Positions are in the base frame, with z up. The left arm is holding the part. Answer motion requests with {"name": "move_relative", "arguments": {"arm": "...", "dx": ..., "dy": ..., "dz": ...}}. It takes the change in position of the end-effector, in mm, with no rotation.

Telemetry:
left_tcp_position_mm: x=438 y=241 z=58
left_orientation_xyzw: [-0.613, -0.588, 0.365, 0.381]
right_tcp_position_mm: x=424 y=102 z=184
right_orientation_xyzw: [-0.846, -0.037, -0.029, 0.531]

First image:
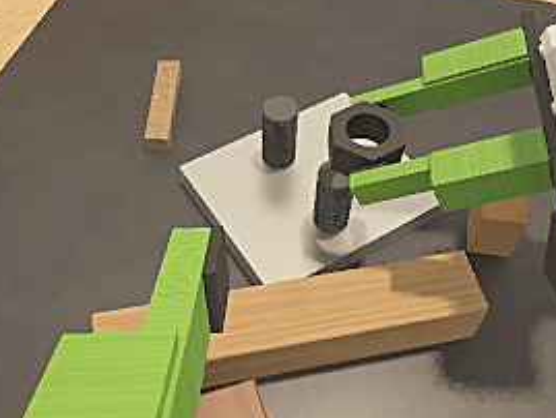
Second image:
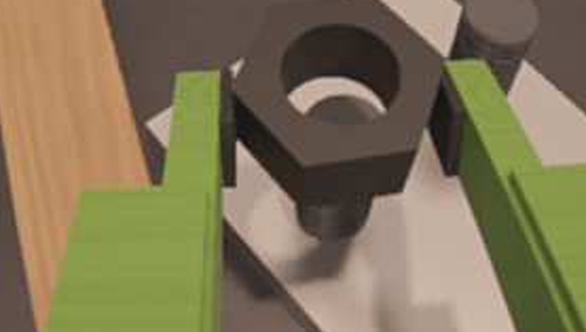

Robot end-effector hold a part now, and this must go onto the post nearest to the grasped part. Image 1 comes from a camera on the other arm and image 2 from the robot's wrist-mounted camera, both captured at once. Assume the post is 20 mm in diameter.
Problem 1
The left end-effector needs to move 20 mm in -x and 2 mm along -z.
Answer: {"name": "move_relative", "arguments": {"arm": "left", "dx": -20, "dy": 0, "dz": -2}}
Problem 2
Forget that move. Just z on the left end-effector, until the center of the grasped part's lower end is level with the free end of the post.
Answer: {"name": "move_relative", "arguments": {"arm": "left", "dx": 0, "dy": 0, "dz": -20}}
